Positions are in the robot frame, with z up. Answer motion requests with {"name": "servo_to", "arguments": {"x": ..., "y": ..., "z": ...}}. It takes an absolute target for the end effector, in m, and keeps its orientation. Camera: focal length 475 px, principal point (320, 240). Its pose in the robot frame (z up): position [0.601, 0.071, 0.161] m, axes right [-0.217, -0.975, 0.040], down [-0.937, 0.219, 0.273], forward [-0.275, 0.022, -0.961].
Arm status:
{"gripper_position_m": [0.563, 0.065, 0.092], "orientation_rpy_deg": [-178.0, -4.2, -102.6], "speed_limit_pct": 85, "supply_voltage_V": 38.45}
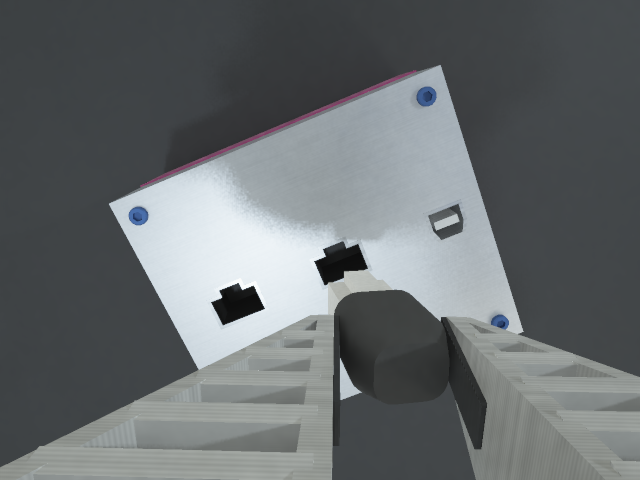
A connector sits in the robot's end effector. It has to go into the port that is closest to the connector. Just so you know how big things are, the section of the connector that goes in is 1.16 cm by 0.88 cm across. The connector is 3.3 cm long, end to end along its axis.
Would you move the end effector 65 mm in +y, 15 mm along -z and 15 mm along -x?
{"name": "servo_to", "arguments": {"x": 0.548, "y": 0.130, "z": 0.077}}
